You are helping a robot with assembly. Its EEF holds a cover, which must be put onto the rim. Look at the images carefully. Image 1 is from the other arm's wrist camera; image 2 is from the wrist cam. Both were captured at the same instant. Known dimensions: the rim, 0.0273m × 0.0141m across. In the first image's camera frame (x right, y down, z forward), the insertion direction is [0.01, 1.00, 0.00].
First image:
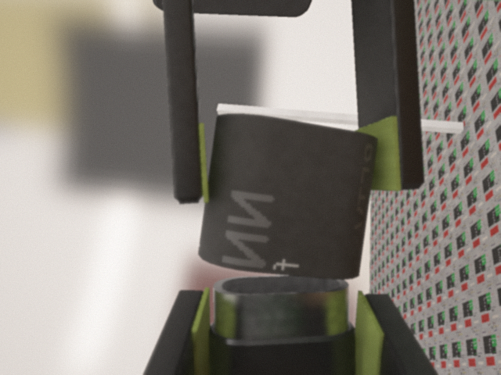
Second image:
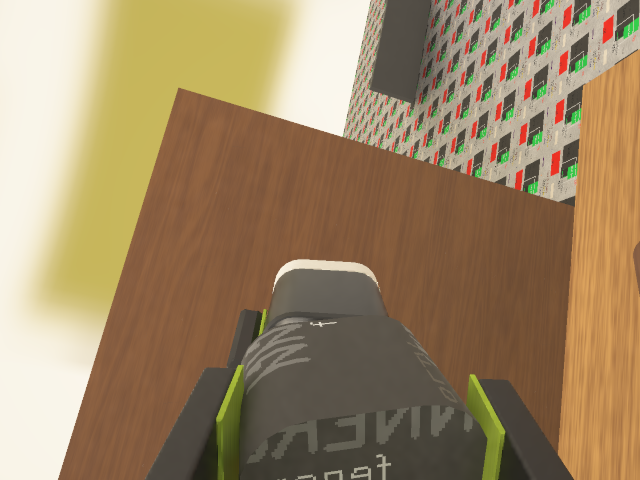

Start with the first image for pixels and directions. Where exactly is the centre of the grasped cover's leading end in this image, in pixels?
[278, 263]
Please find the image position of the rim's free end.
[280, 283]
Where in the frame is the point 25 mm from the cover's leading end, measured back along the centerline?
[294, 145]
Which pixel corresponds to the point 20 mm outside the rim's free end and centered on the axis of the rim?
[279, 185]
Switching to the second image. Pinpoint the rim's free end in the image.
[330, 369]
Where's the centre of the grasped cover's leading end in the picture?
[331, 368]
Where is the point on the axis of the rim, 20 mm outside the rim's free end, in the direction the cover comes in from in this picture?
[334, 435]
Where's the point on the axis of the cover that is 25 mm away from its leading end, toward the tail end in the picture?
[363, 463]
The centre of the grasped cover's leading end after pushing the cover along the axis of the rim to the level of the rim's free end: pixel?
[331, 358]
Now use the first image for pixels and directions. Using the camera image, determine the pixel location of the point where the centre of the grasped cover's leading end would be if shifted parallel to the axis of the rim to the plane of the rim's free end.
[279, 280]
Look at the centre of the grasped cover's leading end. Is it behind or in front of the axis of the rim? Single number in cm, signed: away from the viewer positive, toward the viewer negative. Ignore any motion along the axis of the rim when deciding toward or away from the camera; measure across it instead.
0.22
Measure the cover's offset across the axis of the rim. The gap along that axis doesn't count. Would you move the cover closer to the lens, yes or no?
Yes
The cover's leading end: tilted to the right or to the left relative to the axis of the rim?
Left
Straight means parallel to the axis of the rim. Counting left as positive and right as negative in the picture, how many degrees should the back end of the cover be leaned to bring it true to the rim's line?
8°
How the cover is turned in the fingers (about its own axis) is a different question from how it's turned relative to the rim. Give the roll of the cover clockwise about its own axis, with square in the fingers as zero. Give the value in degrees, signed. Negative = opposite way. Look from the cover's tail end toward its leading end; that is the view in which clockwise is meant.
-4
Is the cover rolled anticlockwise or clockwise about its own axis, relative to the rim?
Anticlockwise
